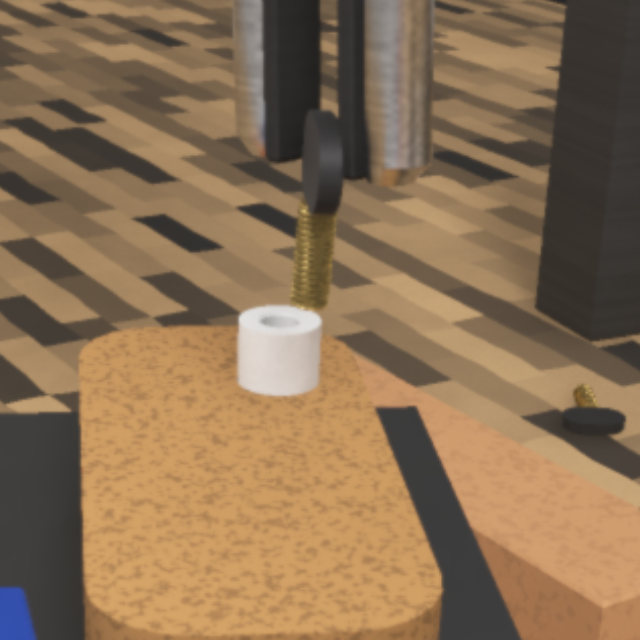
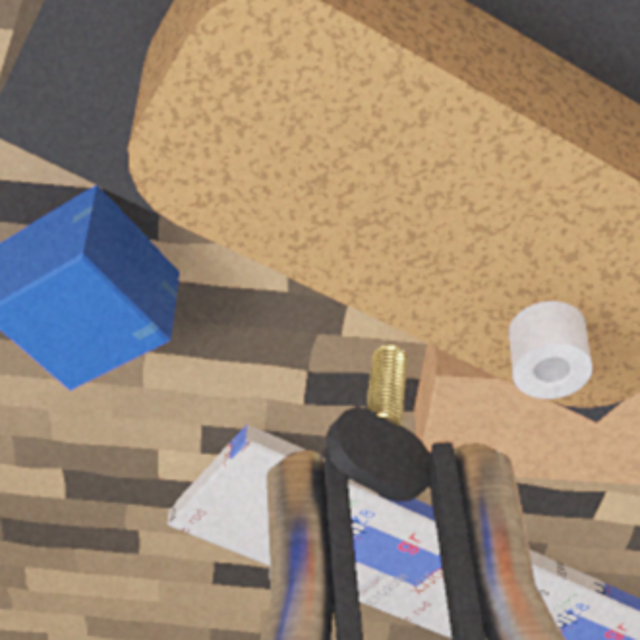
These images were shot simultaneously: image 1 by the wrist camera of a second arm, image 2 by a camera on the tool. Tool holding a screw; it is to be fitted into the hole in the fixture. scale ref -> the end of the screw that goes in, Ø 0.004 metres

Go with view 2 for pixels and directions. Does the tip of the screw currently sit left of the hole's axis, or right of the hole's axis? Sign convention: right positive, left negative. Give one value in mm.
-18.8
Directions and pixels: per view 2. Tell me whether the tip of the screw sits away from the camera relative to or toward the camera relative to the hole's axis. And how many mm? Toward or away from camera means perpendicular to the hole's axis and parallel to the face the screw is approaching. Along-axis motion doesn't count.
Toward, 16.1 mm
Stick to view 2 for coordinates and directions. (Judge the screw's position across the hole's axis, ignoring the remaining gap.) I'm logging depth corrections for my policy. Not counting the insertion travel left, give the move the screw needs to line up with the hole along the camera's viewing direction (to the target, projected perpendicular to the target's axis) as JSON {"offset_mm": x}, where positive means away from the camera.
{"offset_mm": 16.1}
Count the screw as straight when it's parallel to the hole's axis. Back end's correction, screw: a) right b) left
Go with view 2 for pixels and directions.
a
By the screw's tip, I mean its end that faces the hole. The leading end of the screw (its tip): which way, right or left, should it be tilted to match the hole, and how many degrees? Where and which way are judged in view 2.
Left, 5°
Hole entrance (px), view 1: (280, 319)
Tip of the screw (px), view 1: (308, 303)
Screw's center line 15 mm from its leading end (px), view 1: (322, 161)
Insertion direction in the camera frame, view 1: [-0.02, 0.89, 0.46]
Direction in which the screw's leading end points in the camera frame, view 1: [-0.07, 0.86, 0.51]
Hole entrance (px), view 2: (552, 371)
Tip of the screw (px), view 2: (390, 356)
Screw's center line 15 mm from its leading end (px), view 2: (379, 456)
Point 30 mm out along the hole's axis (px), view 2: (575, 564)
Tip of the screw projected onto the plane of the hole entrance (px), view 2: (389, 291)
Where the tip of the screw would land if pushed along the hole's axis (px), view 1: (304, 403)
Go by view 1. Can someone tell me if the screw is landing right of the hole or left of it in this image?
It's landing right of it.
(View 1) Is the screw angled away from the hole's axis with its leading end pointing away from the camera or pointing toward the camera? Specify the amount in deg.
Away, 4°
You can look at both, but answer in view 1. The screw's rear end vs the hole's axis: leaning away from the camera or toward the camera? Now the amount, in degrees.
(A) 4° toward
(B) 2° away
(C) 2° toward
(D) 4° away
A
